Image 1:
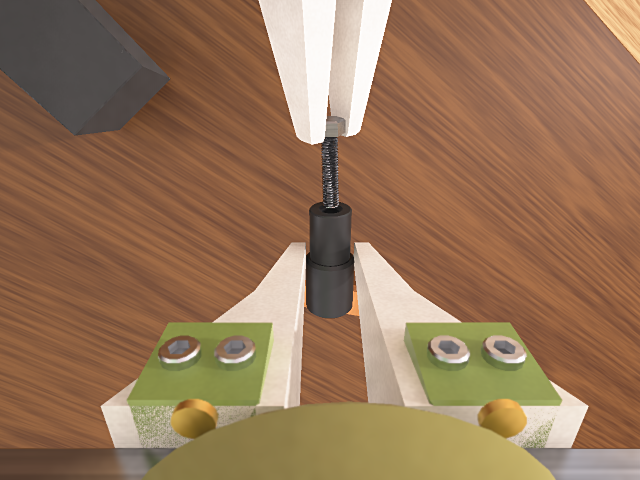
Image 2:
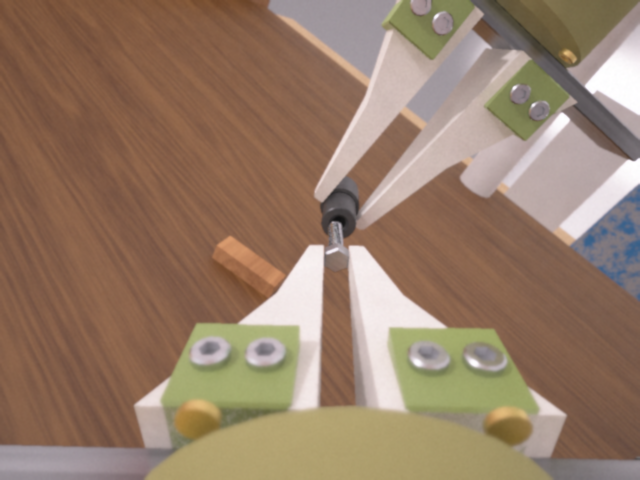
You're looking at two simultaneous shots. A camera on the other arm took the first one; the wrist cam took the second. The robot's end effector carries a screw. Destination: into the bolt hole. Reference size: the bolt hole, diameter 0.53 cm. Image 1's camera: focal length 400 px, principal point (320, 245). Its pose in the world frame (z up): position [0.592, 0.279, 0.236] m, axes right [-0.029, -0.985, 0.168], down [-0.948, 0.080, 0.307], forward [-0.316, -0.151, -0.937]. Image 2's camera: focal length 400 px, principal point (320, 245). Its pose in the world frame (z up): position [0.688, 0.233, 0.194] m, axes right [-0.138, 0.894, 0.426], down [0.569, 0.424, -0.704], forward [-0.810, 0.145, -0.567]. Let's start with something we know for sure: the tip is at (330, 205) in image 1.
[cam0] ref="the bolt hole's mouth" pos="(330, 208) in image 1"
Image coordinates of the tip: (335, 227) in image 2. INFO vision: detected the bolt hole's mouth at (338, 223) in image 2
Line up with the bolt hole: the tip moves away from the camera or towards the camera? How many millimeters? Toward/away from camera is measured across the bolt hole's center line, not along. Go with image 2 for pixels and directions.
Towards, 1.4 mm
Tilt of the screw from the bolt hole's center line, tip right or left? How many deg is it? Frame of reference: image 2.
Left, 2°
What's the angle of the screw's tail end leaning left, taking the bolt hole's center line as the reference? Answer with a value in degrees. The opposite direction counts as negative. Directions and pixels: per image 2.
-2
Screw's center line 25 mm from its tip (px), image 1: (328, 121)
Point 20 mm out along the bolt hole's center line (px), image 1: (331, 142)
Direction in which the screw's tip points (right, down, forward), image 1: [0.03, 0.87, 0.49]
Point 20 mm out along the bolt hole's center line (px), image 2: (337, 248)
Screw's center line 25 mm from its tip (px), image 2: (336, 259)
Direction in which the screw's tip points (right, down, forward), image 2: [0.02, -0.44, 0.90]
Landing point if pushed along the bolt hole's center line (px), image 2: (335, 227)
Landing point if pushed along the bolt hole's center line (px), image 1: (330, 206)
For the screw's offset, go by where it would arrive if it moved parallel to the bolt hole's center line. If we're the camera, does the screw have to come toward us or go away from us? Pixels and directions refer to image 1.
toward us
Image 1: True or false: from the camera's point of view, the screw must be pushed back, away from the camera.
False
